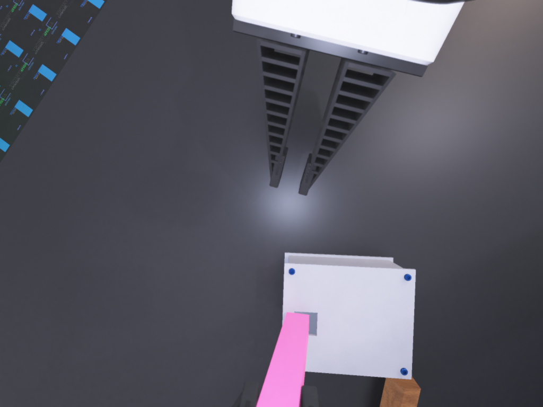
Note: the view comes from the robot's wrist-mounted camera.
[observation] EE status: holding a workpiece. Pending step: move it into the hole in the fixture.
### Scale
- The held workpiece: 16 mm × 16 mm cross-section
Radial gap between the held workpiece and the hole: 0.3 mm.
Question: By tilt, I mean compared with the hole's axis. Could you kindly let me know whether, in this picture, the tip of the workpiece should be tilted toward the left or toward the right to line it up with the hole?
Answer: The tip should be tilted toward the left.
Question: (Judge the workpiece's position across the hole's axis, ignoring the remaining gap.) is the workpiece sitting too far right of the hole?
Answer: no
